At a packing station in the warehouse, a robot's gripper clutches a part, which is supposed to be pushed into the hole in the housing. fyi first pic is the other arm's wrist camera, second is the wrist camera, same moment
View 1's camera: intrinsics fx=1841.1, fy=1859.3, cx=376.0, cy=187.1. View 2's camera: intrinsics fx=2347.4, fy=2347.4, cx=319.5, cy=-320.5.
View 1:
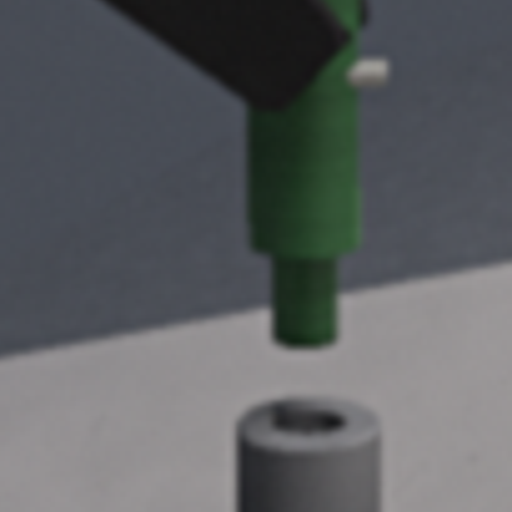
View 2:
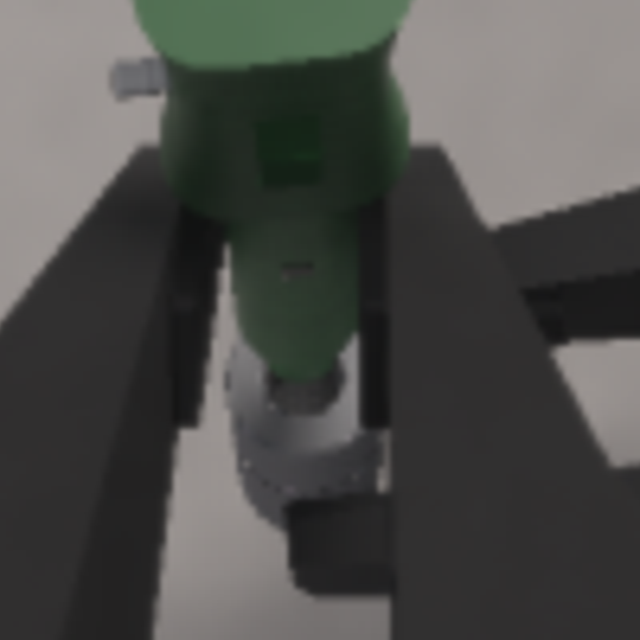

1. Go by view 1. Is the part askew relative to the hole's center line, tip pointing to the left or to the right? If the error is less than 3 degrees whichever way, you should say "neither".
neither
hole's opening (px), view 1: [308, 420]
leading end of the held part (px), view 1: [305, 340]
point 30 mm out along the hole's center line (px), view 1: [305, 100]
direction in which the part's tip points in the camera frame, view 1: [0.00, 0.98, 0.22]
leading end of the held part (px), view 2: [301, 347]
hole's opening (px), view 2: [303, 376]
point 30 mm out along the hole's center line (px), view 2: [294, 239]
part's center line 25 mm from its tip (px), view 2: [292, 228]
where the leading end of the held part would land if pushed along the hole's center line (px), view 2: [303, 379]
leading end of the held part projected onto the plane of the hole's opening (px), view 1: [305, 420]
